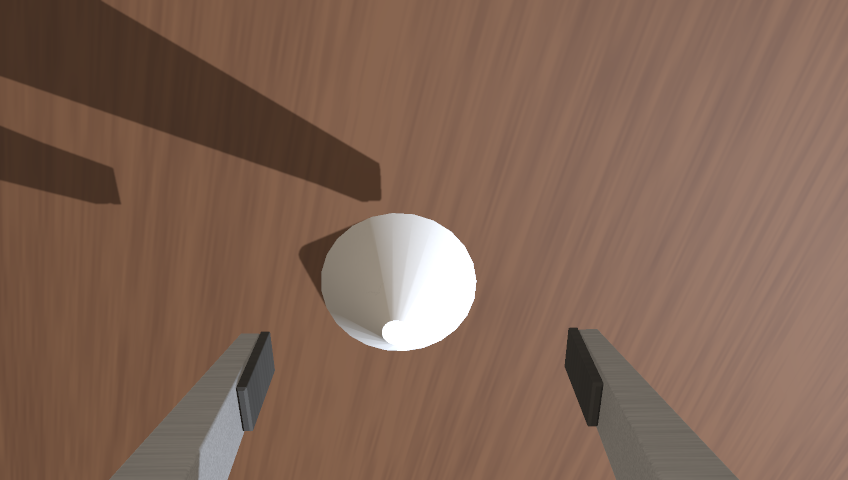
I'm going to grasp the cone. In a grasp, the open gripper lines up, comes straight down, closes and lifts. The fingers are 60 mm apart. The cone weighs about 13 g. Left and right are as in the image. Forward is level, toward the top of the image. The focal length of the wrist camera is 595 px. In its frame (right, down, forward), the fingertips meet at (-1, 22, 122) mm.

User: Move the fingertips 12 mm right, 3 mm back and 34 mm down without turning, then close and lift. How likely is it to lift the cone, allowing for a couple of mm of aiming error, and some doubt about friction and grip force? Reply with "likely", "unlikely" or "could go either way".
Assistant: could go either way
